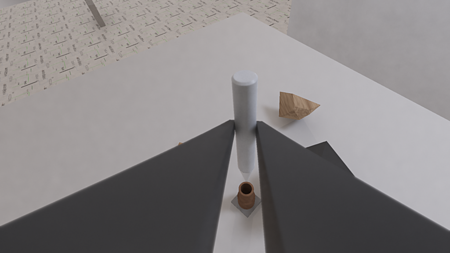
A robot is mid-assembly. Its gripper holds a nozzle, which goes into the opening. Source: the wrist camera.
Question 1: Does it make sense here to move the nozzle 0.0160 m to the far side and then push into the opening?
No. Tilt the nozzle's top 5 degrees to the near side, pivoting on its bottom. Then make that move, and push it straight in.
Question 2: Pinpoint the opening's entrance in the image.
(246, 188)
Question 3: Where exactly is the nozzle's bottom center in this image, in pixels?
(246, 180)
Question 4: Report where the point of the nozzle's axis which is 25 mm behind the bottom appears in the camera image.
(246, 162)
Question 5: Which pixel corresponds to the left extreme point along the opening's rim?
(240, 188)
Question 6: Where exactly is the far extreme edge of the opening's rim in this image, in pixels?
(246, 183)
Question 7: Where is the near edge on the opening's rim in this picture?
(246, 194)
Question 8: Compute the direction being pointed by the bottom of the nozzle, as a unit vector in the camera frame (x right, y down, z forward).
[0.09, 0.68, 0.72]
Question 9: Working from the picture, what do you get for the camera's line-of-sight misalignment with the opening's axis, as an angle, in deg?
21
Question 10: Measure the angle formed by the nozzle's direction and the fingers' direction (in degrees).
59
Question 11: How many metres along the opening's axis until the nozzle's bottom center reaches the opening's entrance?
Unclear at this size: probably 0.0480 to 0.0720 m. A closer look would help.
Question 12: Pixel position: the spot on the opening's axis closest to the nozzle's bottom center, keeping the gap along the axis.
(246, 161)
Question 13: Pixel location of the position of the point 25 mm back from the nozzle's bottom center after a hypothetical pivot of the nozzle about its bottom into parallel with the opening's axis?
(246, 165)
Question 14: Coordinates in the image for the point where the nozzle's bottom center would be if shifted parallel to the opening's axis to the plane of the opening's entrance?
(246, 204)
